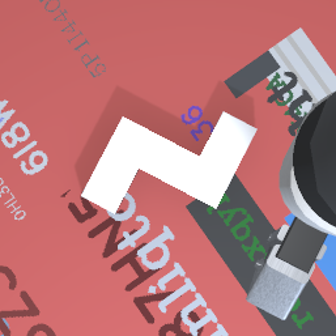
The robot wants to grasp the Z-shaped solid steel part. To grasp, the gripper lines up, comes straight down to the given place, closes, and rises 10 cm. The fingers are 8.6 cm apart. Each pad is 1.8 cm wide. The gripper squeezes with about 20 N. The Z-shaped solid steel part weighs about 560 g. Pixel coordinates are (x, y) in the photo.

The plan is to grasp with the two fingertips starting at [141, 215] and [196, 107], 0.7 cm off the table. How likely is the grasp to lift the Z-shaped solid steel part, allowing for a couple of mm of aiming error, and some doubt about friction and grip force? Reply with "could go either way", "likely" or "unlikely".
likely
